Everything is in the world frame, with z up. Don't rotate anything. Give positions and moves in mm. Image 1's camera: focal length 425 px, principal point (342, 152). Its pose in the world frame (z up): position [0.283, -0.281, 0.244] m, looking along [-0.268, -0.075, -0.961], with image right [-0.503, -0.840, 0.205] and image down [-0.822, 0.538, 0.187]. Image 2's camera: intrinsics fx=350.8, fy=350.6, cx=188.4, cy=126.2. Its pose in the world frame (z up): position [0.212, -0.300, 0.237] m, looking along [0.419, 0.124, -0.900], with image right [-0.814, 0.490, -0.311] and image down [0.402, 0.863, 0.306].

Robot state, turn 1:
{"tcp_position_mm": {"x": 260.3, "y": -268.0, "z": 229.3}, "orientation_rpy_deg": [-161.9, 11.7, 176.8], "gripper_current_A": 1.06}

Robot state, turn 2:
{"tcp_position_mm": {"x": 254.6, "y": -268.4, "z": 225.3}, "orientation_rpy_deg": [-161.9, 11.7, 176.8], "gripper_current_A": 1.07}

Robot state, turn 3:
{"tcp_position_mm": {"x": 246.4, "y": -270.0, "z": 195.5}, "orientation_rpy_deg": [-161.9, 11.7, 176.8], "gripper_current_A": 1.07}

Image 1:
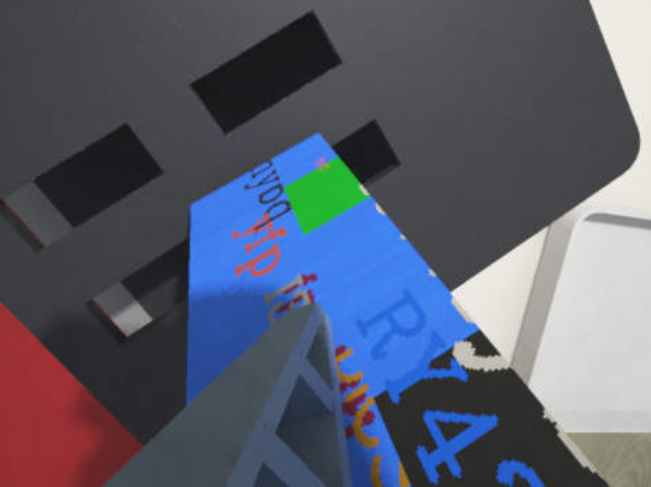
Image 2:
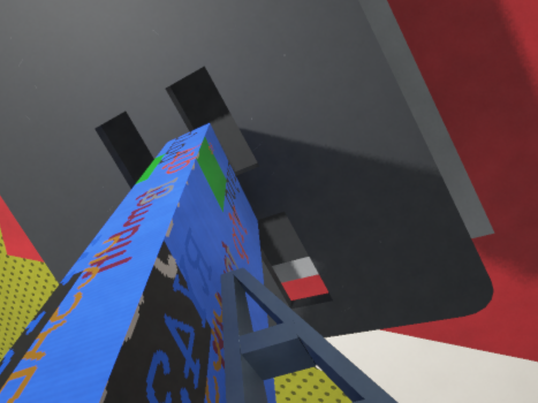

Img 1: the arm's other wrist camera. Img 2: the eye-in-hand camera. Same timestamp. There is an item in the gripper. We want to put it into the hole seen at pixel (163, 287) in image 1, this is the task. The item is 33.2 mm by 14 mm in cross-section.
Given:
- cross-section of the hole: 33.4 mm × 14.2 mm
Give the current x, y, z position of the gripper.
{"x": 246.4, "y": -270.0, "z": 195.5}
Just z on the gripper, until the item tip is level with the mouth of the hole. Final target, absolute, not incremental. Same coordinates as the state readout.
{"x": 246.4, "y": -270.0, "z": 193.0}
